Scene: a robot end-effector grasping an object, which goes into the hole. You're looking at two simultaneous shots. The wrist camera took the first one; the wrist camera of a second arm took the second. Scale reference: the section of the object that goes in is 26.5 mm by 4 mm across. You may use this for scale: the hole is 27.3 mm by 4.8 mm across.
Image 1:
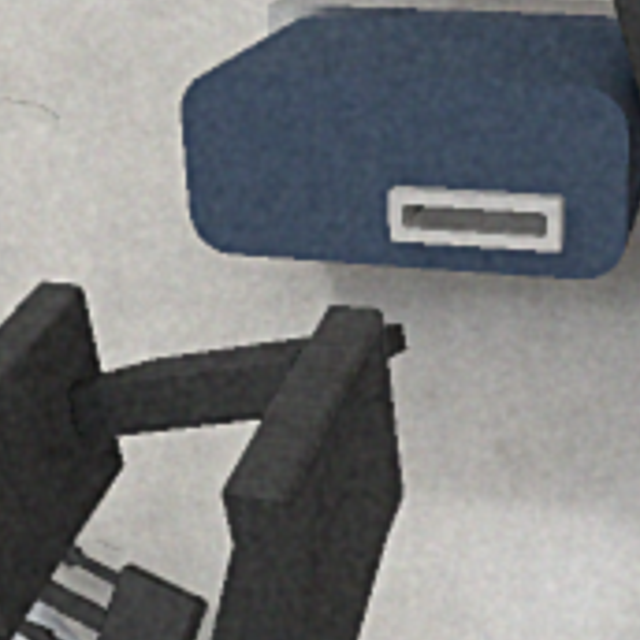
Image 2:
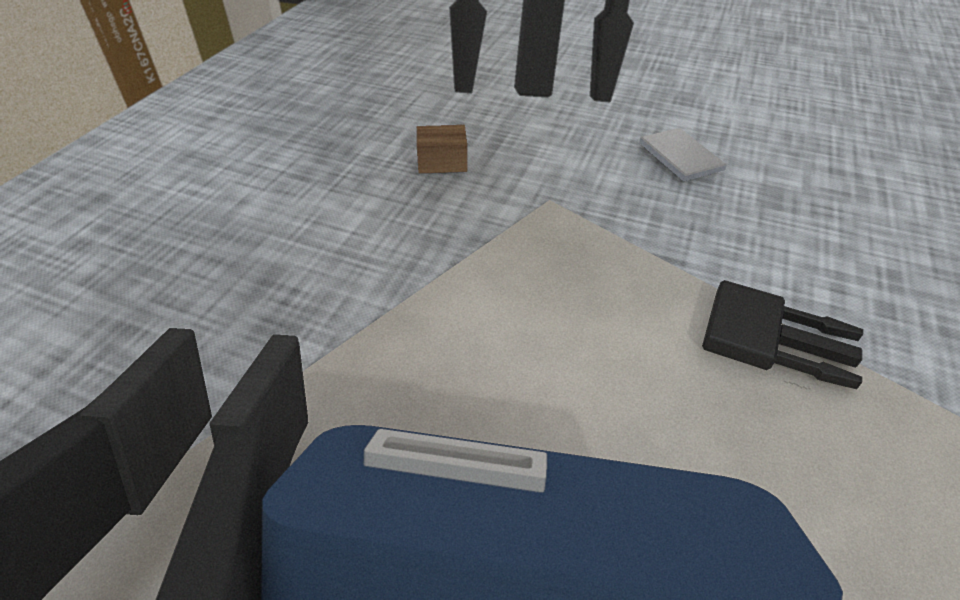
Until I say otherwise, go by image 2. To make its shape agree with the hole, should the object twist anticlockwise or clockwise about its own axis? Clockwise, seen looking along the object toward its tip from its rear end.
Clockwise
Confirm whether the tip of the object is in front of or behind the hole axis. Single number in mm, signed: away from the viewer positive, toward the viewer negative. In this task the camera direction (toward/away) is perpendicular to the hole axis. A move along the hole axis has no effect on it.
-4
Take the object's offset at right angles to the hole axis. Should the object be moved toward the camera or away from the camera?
away from the camera
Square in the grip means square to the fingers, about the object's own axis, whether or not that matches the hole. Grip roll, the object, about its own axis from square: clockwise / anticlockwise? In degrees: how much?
12.2 deg anticlockwise
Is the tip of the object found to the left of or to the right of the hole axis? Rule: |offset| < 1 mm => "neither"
Right
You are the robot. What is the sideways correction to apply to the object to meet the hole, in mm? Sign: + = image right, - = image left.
-6 mm
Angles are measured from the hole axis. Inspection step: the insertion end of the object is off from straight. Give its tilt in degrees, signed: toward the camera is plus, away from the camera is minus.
-18.1°
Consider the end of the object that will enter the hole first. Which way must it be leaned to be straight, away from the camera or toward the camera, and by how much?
Toward the camera, 18.1°
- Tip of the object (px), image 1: (326, 347)
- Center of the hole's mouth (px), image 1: (473, 221)
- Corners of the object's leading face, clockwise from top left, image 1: (249, 344), (402, 322), (407, 350), (253, 371)
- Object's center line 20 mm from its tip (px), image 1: (271, 366)
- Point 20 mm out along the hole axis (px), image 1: (446, 261)
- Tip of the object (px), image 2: (532, 94)
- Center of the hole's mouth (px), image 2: (457, 452)
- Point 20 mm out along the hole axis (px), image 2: (467, 347)
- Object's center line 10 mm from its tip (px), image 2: (540, 22)
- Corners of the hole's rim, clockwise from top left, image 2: (388, 436), (532, 456), (531, 469), (381, 447)
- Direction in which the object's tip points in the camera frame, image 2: [-0.07, 0.85, 0.51]
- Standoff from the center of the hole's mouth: 62 mm
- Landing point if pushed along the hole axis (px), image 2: (492, 465)
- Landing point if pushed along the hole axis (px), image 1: (437, 202)
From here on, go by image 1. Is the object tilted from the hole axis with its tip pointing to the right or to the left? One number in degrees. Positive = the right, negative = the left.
0.7
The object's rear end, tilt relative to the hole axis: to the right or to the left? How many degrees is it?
0.7 deg left
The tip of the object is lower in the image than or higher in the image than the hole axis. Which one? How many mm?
3 mm higher
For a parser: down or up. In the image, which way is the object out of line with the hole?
up
